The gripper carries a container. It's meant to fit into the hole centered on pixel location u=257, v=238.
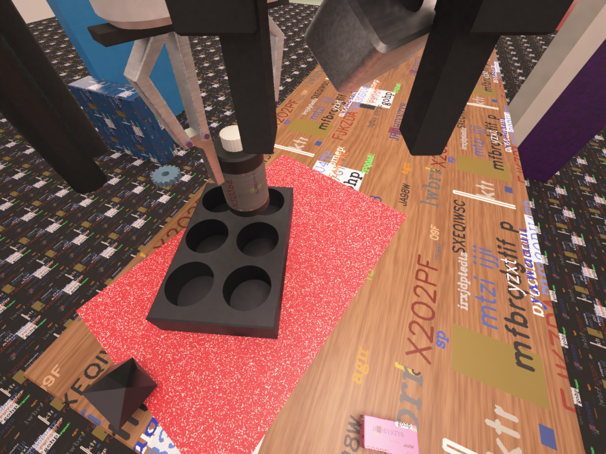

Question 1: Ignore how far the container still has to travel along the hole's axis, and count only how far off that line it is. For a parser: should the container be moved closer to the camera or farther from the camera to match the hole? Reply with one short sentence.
It should be moved closer to the camera.
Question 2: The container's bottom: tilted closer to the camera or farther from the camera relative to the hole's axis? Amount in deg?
0.0°
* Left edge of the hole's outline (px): (236, 243)
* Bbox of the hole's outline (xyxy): [236, 222, 278, 256]
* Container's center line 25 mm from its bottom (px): (245, 186)
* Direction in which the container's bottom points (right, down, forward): [-0.01, 0.62, 0.78]
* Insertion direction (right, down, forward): [-0.01, 0.62, 0.78]
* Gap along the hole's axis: 42.2 mm
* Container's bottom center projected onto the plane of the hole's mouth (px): (254, 224)
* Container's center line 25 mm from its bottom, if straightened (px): (245, 186)
